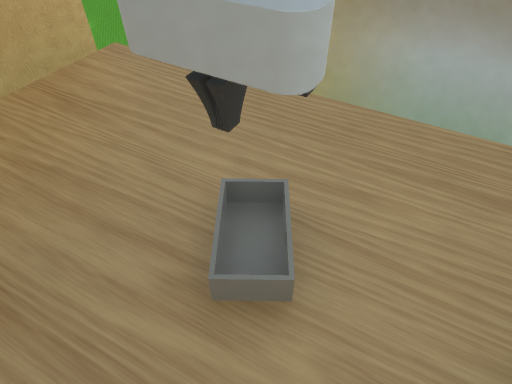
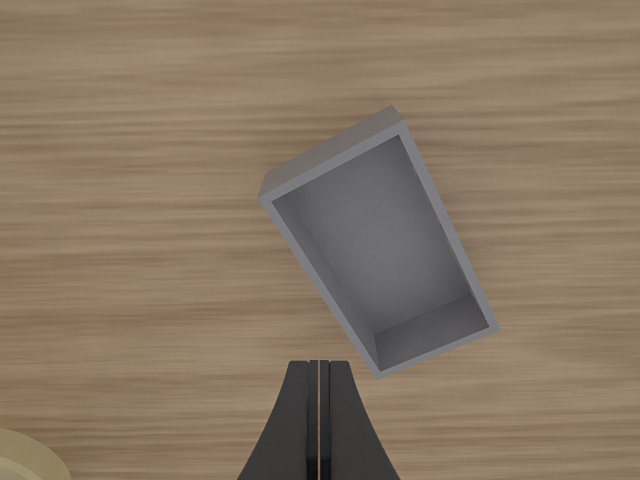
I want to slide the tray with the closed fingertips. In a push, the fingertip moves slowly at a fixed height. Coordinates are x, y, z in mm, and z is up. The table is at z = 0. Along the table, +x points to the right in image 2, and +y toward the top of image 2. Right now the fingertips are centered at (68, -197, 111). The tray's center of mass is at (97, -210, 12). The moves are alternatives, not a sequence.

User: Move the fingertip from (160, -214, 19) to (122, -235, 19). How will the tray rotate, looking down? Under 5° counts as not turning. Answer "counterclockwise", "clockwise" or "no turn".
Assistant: clockwise

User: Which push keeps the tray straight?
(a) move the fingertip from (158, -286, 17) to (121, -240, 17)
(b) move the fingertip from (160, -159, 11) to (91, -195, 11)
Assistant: (a)

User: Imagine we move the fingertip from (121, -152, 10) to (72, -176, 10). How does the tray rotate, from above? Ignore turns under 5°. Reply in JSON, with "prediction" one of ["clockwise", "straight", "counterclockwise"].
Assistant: {"prediction": "counterclockwise"}

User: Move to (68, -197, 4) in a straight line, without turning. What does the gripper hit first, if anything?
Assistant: The tray

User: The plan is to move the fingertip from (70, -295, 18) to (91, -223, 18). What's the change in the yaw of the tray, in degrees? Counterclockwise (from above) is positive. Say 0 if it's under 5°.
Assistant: 14

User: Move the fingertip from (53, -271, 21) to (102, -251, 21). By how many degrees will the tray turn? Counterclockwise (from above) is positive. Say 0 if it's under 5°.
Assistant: 21

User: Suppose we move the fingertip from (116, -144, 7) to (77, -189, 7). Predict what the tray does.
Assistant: It slides, and turns counterclockwise by about 40° (seen from above).

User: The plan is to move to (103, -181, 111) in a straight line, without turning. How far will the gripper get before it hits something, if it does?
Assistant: All the way

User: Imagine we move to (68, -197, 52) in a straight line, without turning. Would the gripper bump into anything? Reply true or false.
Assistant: false
